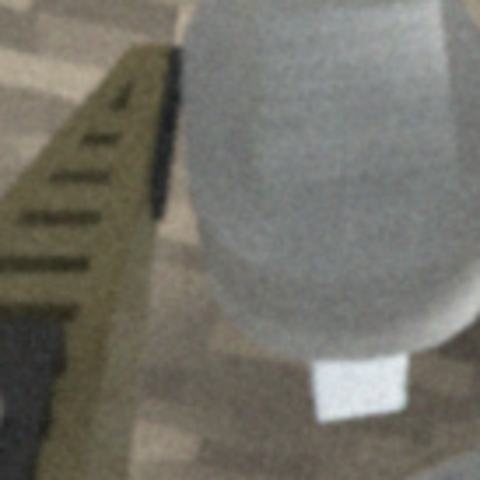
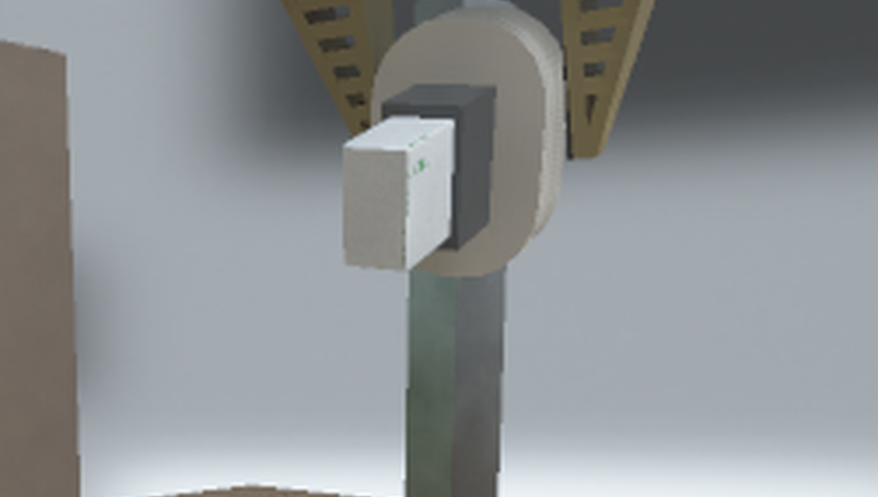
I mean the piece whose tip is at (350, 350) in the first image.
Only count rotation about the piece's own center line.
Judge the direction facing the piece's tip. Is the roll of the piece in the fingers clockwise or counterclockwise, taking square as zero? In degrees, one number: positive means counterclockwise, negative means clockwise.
-8
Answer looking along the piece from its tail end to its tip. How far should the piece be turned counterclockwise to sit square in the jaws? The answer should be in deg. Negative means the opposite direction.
-8
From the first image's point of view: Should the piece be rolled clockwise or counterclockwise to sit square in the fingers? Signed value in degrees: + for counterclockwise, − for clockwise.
-8
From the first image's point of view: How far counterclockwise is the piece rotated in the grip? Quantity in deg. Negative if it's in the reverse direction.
8
